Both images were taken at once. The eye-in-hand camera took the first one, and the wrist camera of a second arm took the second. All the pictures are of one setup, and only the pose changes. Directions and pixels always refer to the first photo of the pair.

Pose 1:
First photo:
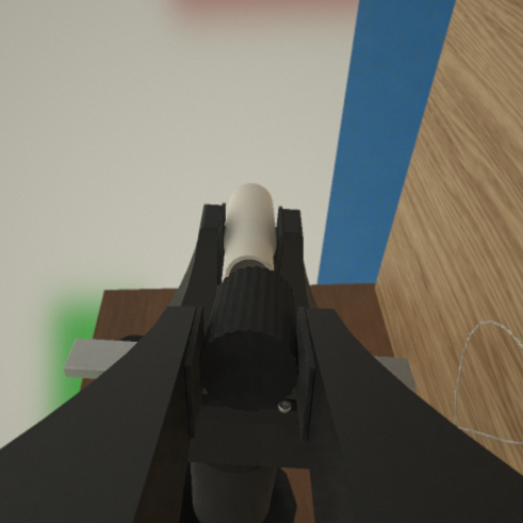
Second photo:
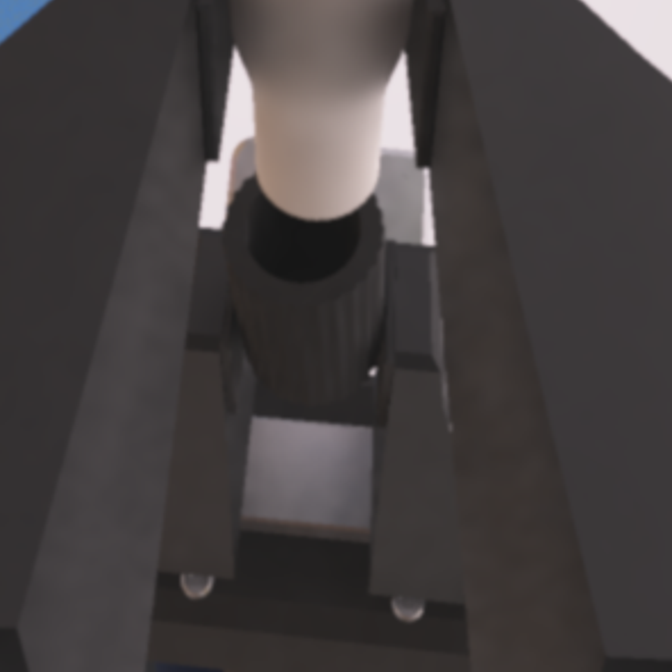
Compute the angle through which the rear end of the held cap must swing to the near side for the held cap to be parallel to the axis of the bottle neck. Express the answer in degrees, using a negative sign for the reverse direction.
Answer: -1
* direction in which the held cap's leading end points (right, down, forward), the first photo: [0.08, -0.50, 0.86]

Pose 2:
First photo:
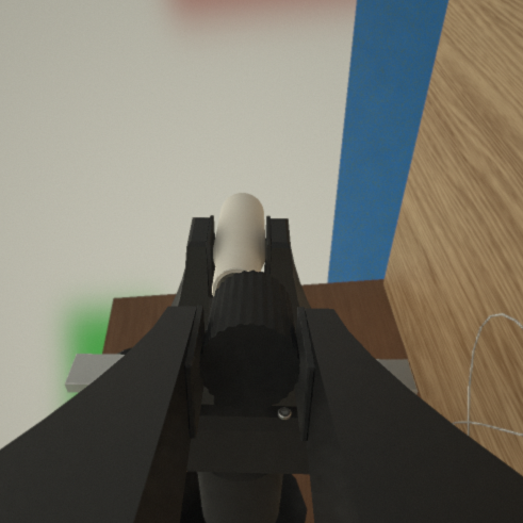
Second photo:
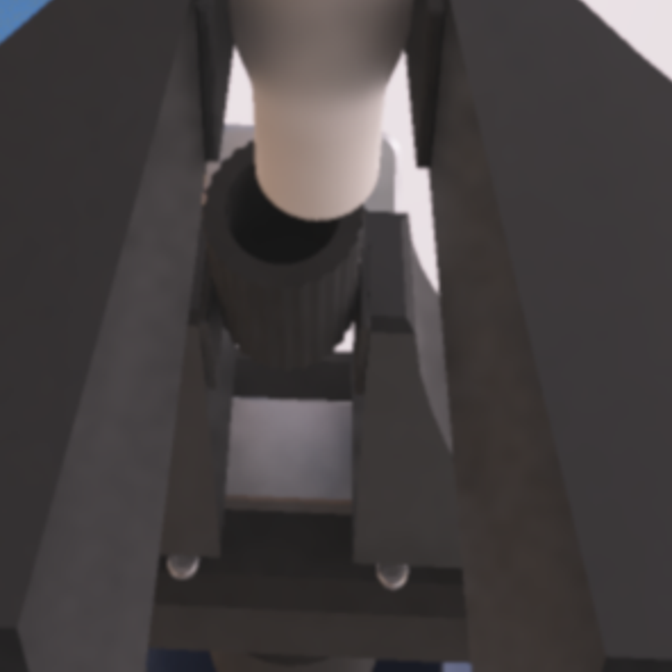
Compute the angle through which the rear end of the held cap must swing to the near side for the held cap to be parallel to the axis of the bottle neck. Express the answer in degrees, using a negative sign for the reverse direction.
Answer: -5
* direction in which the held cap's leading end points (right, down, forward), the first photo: [0.04, -0.43, 0.90]
